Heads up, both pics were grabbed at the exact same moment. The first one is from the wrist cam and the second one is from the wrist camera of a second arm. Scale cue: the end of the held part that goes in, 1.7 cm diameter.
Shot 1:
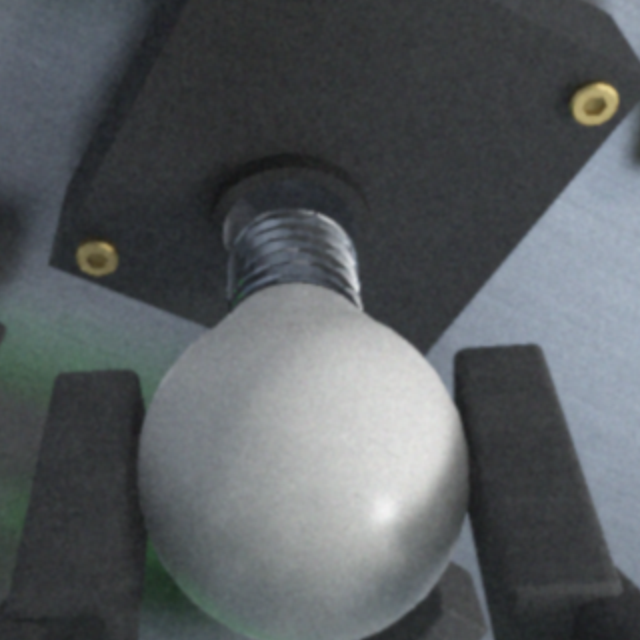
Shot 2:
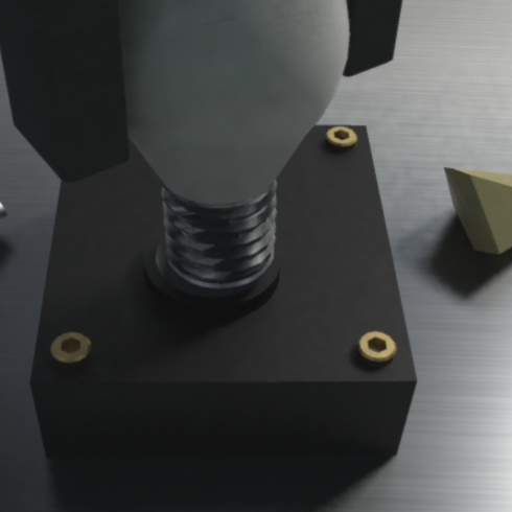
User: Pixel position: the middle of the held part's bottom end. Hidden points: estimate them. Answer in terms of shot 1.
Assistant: (291, 258)
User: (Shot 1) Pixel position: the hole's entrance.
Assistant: (290, 235)
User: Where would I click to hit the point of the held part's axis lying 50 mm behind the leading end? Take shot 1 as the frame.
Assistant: (306, 568)
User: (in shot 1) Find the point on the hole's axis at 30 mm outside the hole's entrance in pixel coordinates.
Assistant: (299, 400)
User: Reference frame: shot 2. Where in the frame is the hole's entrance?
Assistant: (212, 256)
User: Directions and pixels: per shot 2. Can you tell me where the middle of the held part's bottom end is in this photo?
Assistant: (220, 256)
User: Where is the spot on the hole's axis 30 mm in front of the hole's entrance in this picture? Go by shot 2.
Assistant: (214, 96)
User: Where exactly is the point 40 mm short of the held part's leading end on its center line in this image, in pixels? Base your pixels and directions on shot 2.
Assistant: (215, 17)
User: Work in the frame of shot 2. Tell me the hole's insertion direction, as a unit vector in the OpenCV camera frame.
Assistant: [-0.04, 0.67, 0.74]
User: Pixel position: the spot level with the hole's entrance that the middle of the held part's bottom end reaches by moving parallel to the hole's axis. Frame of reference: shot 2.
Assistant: (220, 265)
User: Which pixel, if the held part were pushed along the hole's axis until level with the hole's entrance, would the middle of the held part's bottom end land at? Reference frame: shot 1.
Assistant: (291, 249)
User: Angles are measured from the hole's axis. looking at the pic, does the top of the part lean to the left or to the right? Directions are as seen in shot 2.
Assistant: left
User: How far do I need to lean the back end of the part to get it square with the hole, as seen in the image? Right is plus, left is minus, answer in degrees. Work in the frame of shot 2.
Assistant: 2°
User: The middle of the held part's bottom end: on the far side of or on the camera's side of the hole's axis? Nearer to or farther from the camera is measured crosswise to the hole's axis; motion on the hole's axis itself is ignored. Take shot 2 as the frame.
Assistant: Camera's side
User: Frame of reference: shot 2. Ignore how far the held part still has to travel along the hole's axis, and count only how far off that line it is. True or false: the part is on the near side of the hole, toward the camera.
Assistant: True
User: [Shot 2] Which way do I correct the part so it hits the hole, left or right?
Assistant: left
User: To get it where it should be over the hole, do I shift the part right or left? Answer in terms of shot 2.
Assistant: left
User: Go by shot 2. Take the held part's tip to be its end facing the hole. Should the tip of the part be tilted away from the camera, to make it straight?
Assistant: Yes
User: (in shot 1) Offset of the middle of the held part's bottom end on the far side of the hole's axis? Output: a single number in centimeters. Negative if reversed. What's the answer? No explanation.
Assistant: 0.2
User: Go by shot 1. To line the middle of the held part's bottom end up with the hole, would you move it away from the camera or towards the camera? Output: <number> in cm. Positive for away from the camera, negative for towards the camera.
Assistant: -0.2
